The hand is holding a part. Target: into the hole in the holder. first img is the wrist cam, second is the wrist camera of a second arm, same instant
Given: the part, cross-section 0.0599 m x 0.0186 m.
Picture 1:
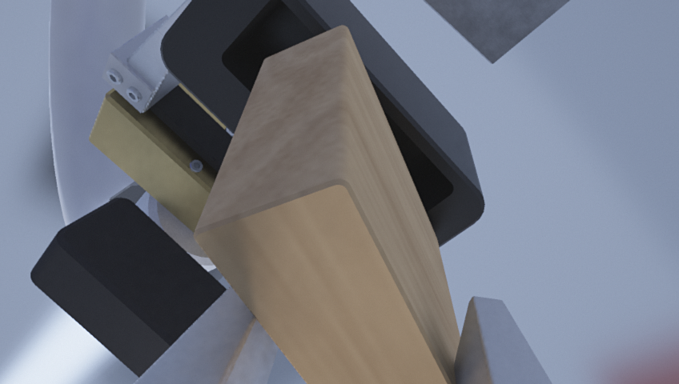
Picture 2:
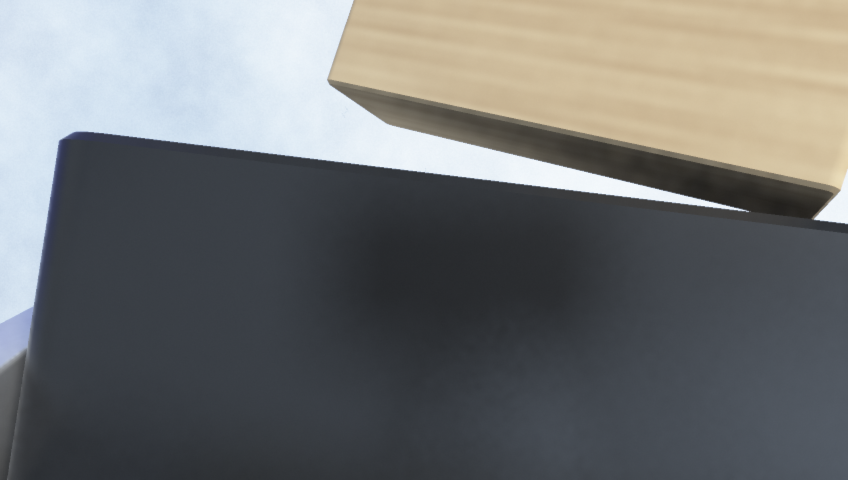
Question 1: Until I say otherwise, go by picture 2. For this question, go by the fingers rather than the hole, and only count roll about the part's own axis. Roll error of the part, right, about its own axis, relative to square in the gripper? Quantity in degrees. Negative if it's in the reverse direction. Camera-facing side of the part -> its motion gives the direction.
+26.6
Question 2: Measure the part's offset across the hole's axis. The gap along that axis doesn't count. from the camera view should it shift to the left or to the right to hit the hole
to the left
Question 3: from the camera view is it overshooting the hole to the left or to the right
to the right
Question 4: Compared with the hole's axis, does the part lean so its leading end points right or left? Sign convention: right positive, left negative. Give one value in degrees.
-11.0
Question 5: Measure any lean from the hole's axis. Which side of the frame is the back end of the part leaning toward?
Right
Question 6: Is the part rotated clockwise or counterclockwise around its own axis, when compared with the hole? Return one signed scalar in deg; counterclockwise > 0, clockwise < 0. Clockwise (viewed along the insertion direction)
-21.3
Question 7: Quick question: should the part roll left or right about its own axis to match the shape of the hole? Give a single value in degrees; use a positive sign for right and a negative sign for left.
+21.3
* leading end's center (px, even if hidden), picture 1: [360, 161]
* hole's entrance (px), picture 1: [340, 126]
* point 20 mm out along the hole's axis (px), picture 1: [327, 157]
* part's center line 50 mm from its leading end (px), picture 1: [368, 339]
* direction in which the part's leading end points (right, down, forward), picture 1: [0.01, -0.56, 0.83]
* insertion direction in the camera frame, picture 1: [0.14, -0.44, 0.89]
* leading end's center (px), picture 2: [551, 149]
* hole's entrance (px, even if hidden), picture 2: [480, 203]
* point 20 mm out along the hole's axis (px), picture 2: [500, 46]
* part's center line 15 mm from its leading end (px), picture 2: [588, 36]
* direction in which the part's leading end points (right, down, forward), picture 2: [-0.32, 0.95, -0.01]
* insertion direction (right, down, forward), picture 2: [-0.13, 0.99, -0.03]
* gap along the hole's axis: 7.8 mm
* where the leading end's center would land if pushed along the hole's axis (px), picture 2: [543, 211]
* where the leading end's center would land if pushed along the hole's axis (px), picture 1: [363, 149]
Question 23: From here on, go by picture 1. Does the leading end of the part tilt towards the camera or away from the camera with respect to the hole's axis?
towards
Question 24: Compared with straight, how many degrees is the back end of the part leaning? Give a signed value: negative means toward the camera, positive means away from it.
+5.7°
